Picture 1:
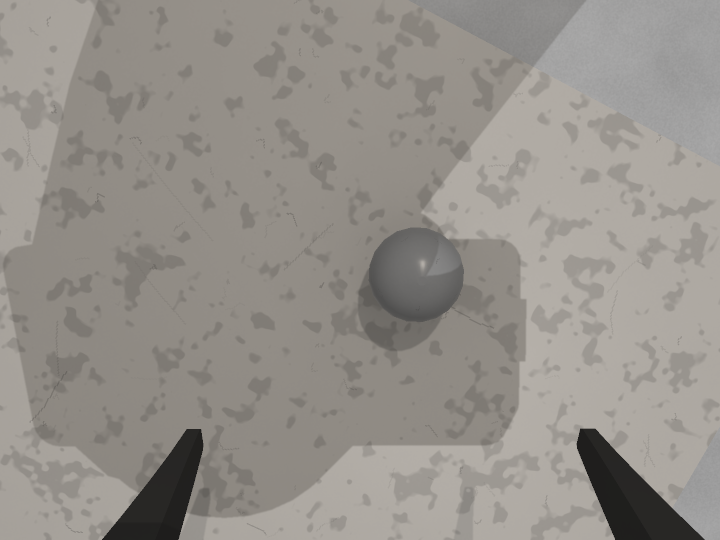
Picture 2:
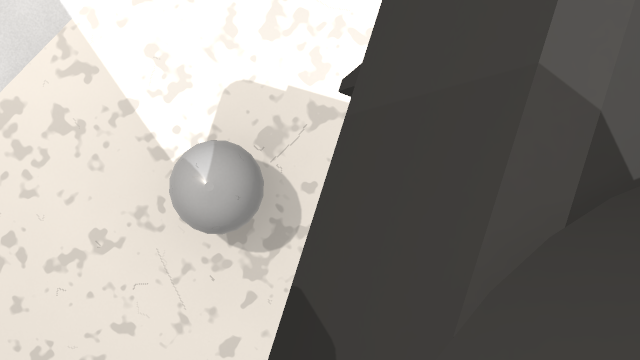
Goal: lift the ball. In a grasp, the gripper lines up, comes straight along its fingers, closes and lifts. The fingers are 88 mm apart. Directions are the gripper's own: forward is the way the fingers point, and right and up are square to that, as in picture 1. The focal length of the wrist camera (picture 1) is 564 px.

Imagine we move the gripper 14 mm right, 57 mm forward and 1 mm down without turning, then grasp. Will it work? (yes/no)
no

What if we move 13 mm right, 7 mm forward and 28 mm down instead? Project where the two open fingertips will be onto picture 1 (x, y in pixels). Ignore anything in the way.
[270, 499] and [598, 497]

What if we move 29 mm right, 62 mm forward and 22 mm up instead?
[333, 244] and [611, 246]

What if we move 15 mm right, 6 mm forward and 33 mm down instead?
[279, 514] and [604, 512]
